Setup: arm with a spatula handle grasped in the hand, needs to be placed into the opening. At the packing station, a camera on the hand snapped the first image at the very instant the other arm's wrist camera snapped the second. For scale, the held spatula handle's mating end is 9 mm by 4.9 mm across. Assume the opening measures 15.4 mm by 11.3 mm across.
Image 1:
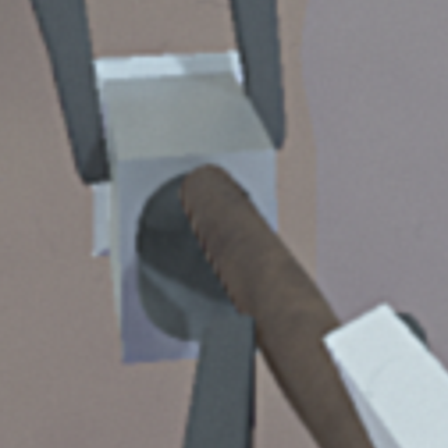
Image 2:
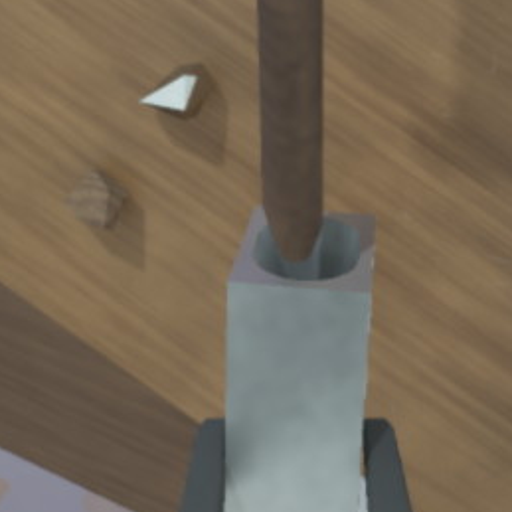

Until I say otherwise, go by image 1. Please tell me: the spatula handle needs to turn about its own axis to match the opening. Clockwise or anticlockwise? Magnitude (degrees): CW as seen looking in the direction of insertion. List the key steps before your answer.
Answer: Across its leading end, its midline runs from (197, 213) to (227, 197)
Matched to the opening, that would run from (196, 206) to (229, 204)
So it's rolled about 24° anticlockwise
Answer: 24 deg clockwise
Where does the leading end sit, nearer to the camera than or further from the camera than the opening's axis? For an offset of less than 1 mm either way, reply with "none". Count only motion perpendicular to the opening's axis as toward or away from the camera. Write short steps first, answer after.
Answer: Image 1: leading end at (212, 205), opening at (199, 256)
Image 2: leading end at (292, 248), opening at (307, 245)
Let g be the gap along the axis, d the offset away from image 1's camera, and s the offset to the right in image 1
s ≈ 2.4 mm
In image 1 it looks -3.8 mm out along the axis: 0.3 g + 0.95 d - 0.02 s = -3.8
In image 2 it looks -0.3 mm out along the axis: 0.89 g + 0.44 d - 0.08 s = -0.3
Solving: g = 2.2 mm, d = -4.6 mm
Answer: Nearer
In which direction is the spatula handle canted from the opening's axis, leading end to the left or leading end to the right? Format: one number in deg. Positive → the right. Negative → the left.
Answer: -3
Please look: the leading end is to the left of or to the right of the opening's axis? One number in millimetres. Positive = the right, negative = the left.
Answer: 2.4
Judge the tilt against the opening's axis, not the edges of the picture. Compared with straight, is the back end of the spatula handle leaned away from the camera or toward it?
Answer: Toward the camera
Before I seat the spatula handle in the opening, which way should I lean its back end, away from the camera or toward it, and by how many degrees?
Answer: Away from the camera, by 4 degrees.
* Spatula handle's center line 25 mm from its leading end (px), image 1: (253, 268)
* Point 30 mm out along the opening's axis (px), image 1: (233, 380)
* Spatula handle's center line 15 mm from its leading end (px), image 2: (290, 113)
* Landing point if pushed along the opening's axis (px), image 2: (291, 267)
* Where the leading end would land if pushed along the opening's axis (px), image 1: (210, 199)
